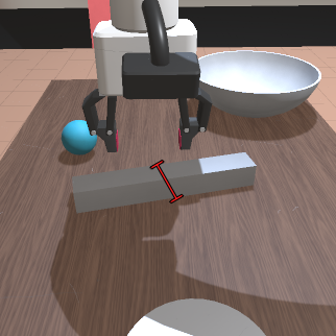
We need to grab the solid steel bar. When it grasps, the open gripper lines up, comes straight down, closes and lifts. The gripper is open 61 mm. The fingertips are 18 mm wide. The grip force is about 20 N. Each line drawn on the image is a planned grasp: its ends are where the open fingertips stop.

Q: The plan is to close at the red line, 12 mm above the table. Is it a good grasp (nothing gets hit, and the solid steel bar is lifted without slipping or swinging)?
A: Yes
